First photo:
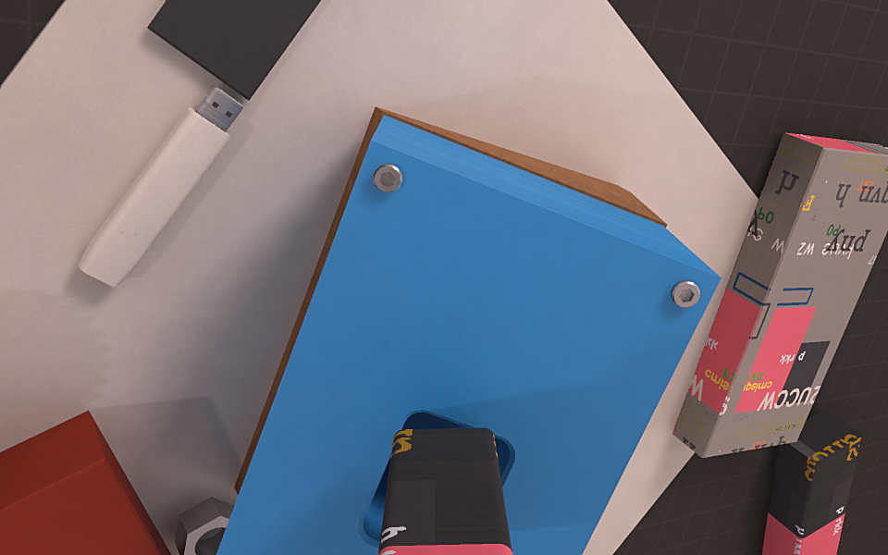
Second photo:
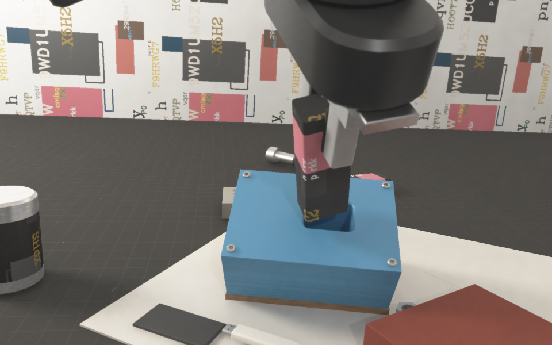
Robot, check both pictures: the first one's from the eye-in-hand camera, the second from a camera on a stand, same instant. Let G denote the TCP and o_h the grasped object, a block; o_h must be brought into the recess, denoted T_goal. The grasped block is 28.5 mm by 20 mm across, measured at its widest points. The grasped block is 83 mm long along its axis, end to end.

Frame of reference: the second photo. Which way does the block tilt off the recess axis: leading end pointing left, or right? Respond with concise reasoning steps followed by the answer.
Leading end at (322, 205)
50 mm back along its center line: (322, 150)
If it were straight, that would be at (328, 148)
The difference has a component of 5.5 px left
At about 1.78 px/mm, that's 5.5 / 1.78 = 3.1 mm
Its tail end leans asin(3.1 / 50) = 4° that way, so its leading end points right
Answer: right

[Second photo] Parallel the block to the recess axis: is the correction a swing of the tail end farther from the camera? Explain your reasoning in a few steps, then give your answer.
If it were straight, the block would be seen about 40° from end-on
It's seen about 38° from end-on
Its tail end leans 40 - 38 = 2° closer to the camera, so its leading end points farther from the camera
Answer: yes

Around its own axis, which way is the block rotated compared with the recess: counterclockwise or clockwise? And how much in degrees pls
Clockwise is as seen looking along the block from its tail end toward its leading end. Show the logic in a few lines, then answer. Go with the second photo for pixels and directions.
Across its leading end, its midline runs from (301, 211) to (342, 199)
Matched to the recess, that would run from (300, 204) to (344, 206)
So it's rolled about 23° counterclockwise
Answer: counterclockwise, 23 degrees

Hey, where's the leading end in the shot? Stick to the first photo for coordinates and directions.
(445, 495)

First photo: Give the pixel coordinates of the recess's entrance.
(435, 492)

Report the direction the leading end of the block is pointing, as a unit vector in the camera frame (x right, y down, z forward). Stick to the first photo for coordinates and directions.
[0.00, -0.21, 0.98]

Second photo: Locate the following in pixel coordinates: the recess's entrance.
(328, 214)

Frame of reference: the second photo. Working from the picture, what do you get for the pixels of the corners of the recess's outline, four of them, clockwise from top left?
(305, 199), (353, 203), (353, 231), (303, 227)

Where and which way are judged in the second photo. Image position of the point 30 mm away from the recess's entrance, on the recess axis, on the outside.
(332, 184)

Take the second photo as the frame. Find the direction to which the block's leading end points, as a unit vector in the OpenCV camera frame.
[0.06, 0.67, 0.74]

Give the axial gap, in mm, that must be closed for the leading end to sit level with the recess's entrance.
9.3 mm

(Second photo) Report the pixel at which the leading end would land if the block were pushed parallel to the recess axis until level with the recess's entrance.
(321, 214)

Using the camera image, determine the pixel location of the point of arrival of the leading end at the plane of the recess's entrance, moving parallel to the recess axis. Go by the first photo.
(444, 472)

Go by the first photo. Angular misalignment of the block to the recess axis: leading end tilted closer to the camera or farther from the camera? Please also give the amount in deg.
farther, 4 degrees

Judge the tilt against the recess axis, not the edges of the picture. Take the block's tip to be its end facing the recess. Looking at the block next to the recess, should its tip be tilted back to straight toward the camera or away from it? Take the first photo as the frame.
Its tip should be tilted back toward the camera.
